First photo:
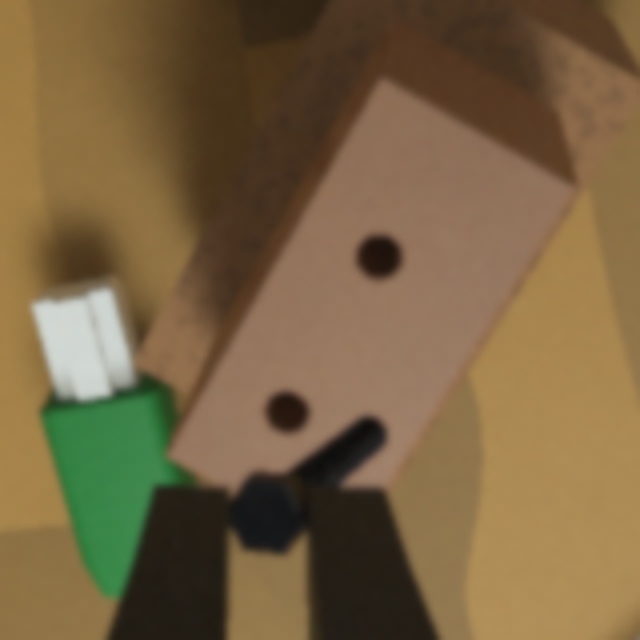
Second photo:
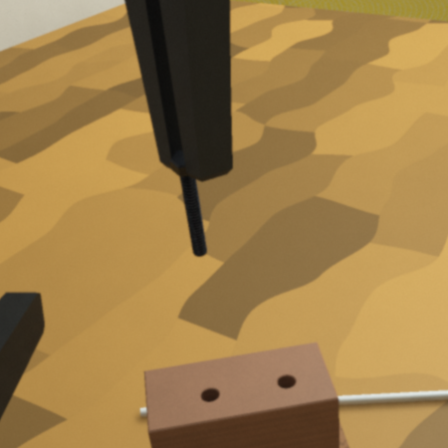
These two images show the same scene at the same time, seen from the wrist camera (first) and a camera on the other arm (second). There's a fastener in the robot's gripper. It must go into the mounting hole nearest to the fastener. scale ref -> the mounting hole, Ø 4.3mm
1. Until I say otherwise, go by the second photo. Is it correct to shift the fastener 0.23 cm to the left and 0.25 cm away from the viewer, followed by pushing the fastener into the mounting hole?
No. That move goes the wrong way. Swing the fastener's back end 15 degrees away from the viewer, pivoting on its tip. Move the fastener 0.23 cm to the left and 0.25 cm toward the viewer. Then push it straight in.
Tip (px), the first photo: [370, 433]
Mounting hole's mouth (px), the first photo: [379, 256]
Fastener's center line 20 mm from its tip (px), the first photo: [287, 499]
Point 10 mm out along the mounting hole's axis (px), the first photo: [373, 287]
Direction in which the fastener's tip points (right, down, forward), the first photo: [0.33, -0.21, 0.92]
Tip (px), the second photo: [200, 252]
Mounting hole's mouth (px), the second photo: [209, 394]
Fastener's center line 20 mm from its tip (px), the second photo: [187, 177]
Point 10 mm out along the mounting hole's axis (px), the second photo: [204, 361]
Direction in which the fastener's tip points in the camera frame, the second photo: [0.05, 0.65, 0.76]
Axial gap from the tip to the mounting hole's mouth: 3.67 cm
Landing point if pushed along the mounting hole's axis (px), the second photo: [218, 385]
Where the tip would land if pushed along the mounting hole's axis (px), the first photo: [389, 290]
